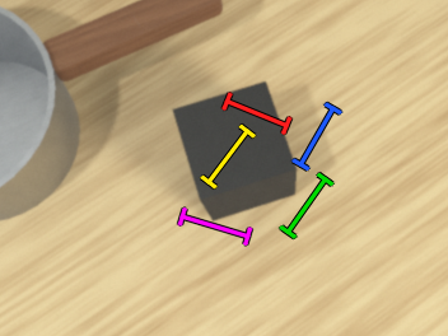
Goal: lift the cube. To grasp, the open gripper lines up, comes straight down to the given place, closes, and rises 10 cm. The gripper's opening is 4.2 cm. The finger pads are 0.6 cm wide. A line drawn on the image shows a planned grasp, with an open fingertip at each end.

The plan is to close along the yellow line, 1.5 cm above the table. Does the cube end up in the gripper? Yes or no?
No
